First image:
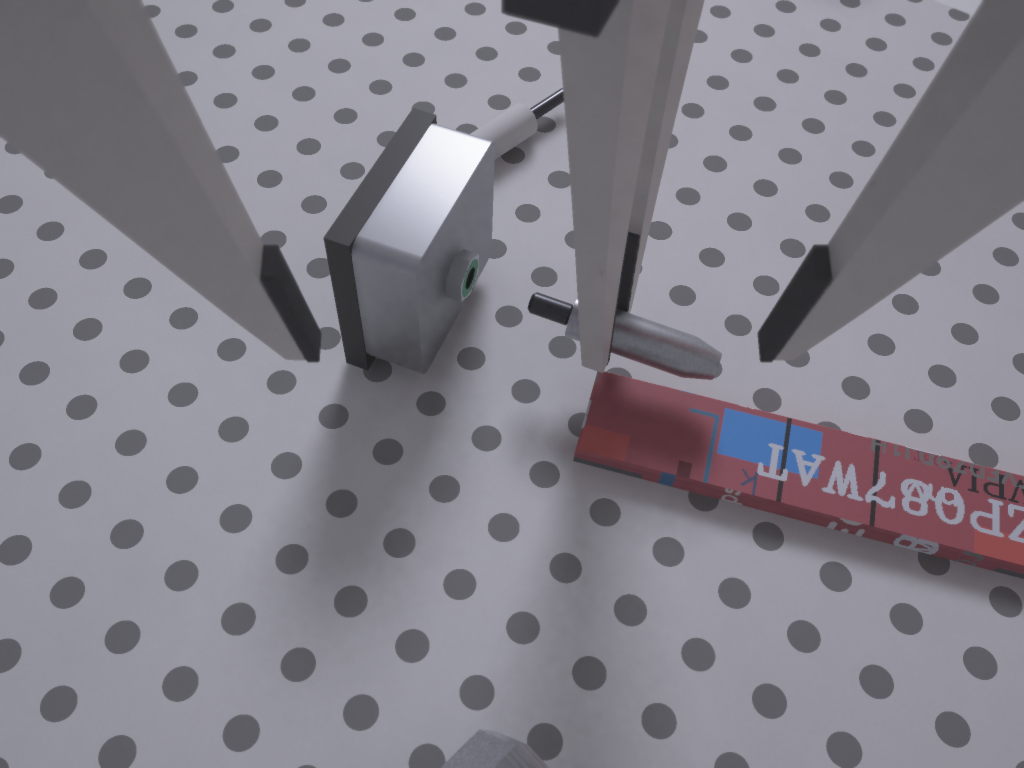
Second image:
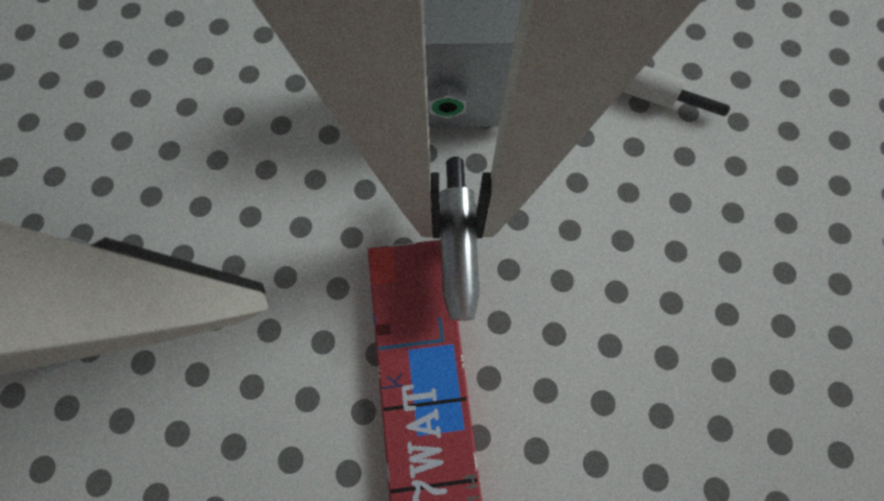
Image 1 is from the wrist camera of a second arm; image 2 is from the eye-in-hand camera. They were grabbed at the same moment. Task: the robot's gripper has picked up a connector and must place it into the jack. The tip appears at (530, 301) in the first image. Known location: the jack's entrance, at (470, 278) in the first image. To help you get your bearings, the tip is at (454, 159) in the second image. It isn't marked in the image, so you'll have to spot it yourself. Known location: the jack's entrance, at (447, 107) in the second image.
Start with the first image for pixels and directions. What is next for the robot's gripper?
Tilt the connector's rear end 3 deg toward the camera, pivoting on its tip. Move the connector 0.1 cm up in the image and 0.4 cm toward the camera. Then slide it straight in.

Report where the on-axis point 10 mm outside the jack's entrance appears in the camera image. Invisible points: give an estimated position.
(507, 290)

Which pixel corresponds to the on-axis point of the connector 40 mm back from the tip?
(684, 355)

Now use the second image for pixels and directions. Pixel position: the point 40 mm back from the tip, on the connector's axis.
(460, 290)

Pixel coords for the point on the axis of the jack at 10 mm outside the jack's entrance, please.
(448, 137)

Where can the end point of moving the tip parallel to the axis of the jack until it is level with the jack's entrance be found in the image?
(453, 113)

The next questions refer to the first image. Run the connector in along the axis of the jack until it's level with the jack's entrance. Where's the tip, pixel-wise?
(472, 282)
